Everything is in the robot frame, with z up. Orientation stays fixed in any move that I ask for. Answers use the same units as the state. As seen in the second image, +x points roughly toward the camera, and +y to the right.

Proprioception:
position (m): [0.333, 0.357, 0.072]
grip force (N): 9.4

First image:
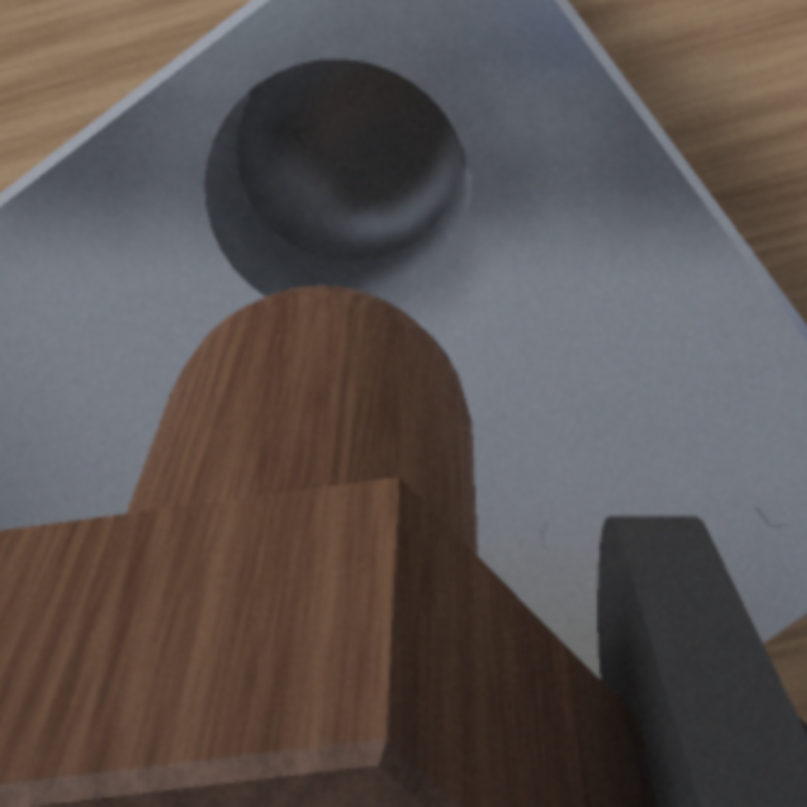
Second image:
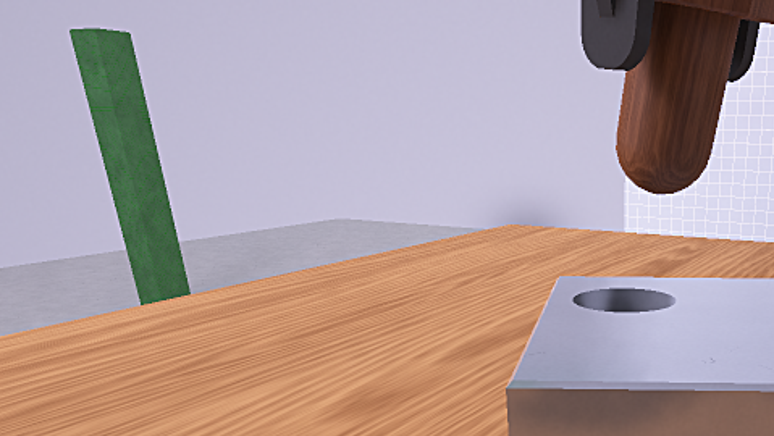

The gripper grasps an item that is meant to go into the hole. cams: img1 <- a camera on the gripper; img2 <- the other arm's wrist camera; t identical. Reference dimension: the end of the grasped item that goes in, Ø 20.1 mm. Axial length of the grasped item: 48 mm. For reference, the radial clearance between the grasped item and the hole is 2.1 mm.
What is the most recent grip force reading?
9.4 N

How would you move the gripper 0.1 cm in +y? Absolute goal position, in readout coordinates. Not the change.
[0.333, 0.358, 0.072]
